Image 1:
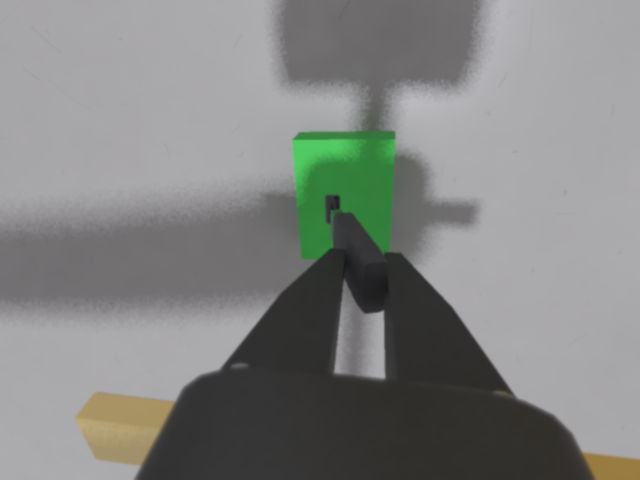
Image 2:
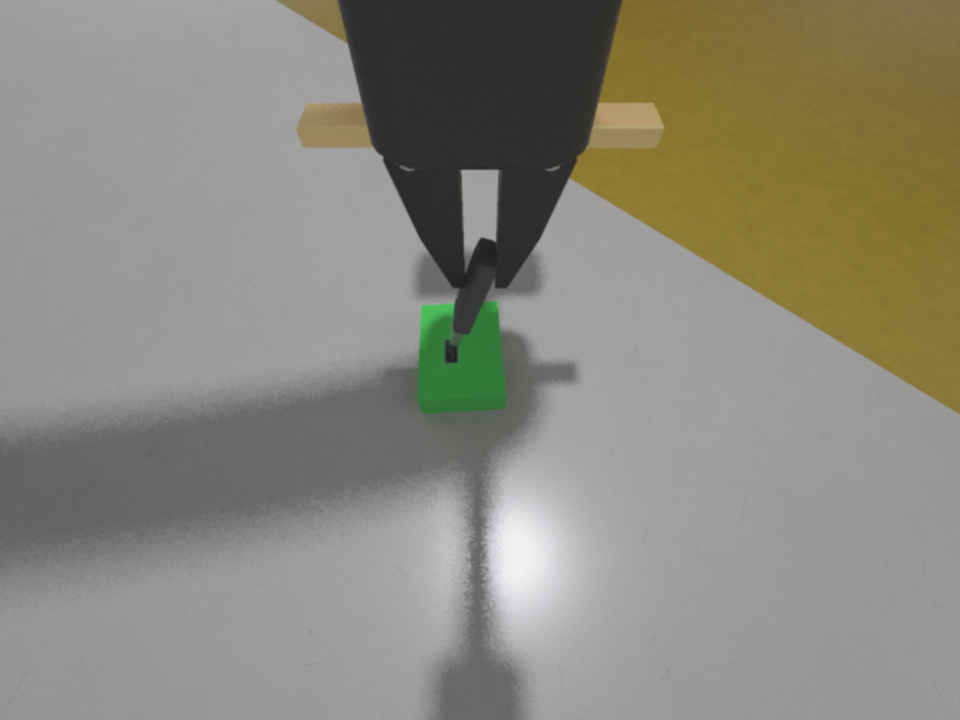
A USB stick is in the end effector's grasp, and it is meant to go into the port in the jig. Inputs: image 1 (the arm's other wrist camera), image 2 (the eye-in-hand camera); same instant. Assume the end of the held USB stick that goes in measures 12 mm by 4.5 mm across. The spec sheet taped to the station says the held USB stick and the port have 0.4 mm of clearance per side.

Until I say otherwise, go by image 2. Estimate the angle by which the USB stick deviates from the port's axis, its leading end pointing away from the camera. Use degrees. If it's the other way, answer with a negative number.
-2
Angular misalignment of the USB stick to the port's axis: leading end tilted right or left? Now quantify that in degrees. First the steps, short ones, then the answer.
Leading end at (454, 335)
50 mm back along its center line: (488, 252)
If it were straight, that would be at (442, 256)
The difference has a component of 46.2 px right
At about 2.71 px/mm, that's 46.2 / 2.71 = 17.0 mm
Its rear end leans asin(17.0 / 50) = 20° that way, so its leading end points left
Answer: 20° left
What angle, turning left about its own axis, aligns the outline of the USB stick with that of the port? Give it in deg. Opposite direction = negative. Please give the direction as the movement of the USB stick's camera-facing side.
-3
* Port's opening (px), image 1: (332, 209)
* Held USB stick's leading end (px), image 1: (335, 223)
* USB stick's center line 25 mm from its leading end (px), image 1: (351, 250)
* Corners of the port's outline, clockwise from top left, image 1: (326, 196), (338, 196), (339, 223), (327, 222)
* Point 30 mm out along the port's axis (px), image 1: (322, 243)
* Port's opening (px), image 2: (451, 351)
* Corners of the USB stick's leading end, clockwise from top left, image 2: (450, 325), (459, 327), (459, 346), (449, 344)
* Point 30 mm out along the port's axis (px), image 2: (444, 313)
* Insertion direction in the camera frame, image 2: [0.03, 0.53, 0.85]
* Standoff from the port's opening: 13.1 mm
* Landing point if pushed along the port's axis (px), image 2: (456, 351)
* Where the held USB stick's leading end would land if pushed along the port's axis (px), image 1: (339, 210)
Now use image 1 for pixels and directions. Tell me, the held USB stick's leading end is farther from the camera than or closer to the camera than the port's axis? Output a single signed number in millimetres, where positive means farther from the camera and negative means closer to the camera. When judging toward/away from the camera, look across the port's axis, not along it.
-0.7
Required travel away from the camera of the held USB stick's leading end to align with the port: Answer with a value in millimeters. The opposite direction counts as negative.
0.7
